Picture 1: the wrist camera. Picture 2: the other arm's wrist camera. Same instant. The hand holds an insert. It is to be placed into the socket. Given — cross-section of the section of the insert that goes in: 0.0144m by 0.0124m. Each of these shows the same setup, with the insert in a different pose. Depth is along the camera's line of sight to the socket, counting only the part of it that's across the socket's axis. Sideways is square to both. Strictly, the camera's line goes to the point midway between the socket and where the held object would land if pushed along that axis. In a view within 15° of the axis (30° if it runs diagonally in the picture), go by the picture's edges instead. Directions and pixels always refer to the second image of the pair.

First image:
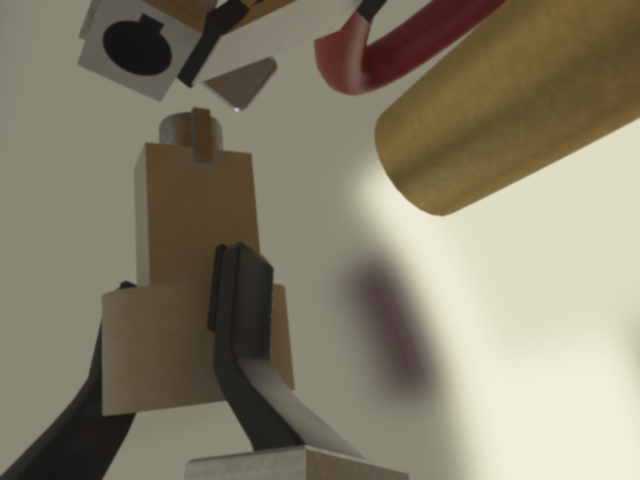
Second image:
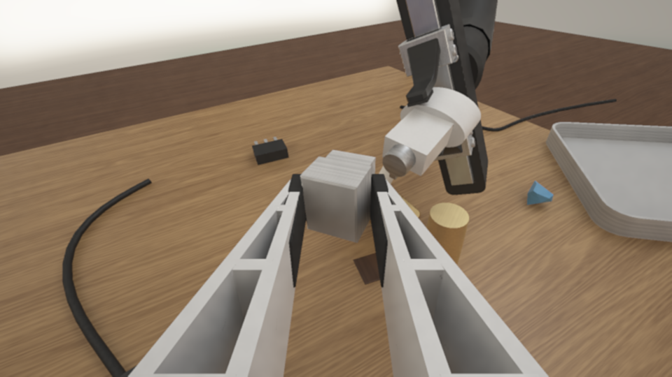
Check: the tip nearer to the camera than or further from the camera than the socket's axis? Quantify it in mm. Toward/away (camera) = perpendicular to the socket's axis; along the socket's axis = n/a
Nearer, 6.6 mm
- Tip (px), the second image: (394, 165)
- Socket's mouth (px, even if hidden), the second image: (353, 176)
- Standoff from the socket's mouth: 12.7 mm

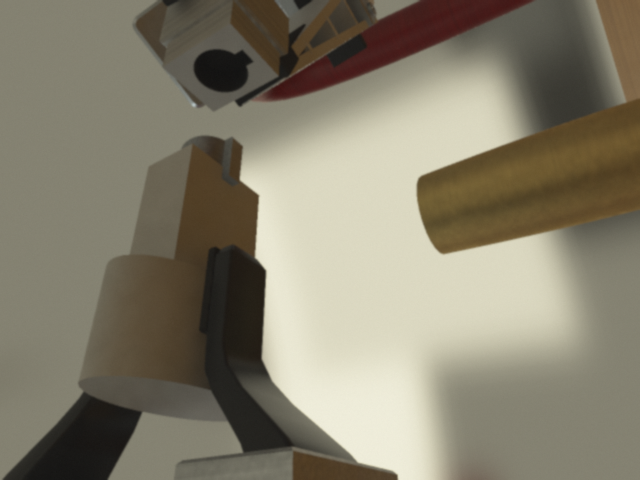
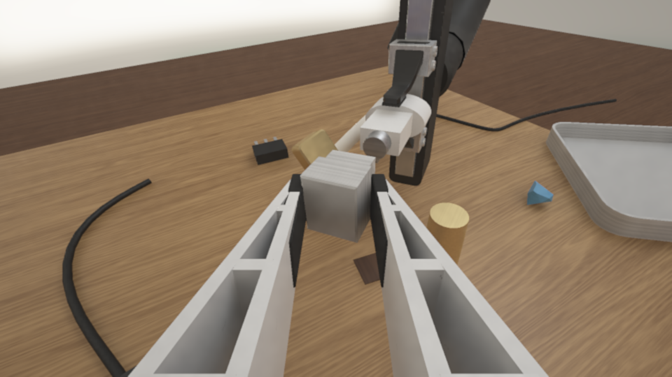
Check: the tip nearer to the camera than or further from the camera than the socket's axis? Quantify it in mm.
0.0 mm
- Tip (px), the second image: (374, 148)
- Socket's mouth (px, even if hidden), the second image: (353, 176)
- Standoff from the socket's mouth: 26.5 mm

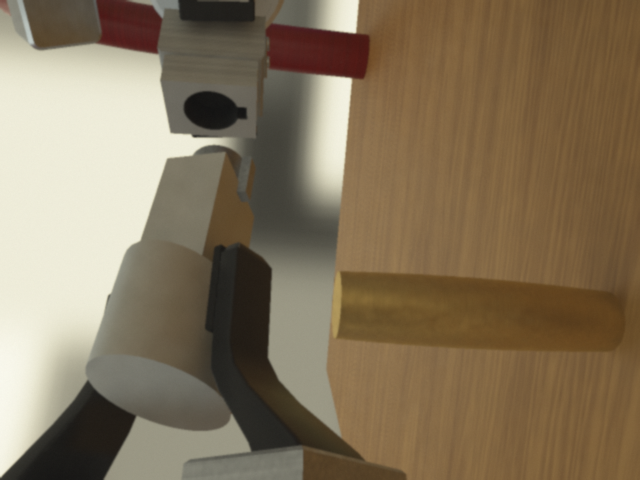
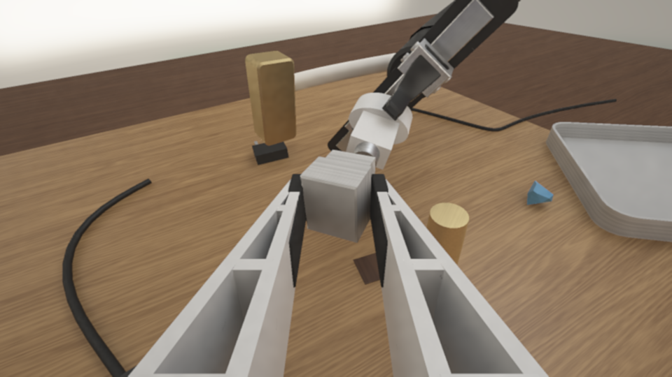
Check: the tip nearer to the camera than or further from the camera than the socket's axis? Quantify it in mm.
Further, 3.9 mm
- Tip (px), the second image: (363, 161)
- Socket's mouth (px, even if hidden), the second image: (353, 176)
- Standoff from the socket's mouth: 18.0 mm

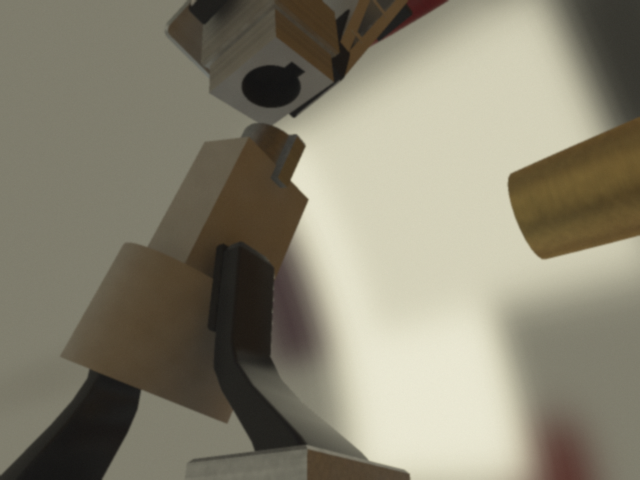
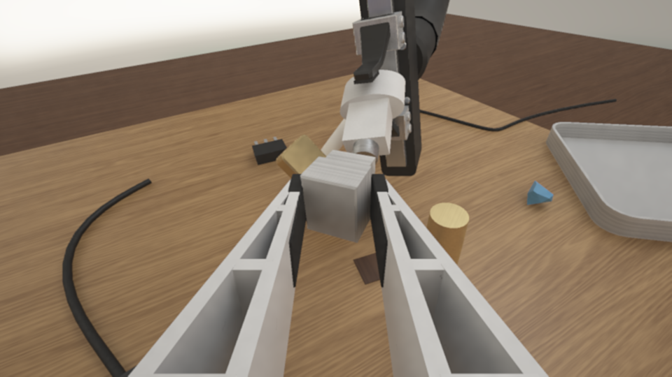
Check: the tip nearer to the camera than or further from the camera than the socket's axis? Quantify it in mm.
Further, 2.2 mm
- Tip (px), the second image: (364, 160)
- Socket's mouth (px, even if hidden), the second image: (353, 176)
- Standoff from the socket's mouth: 17.2 mm
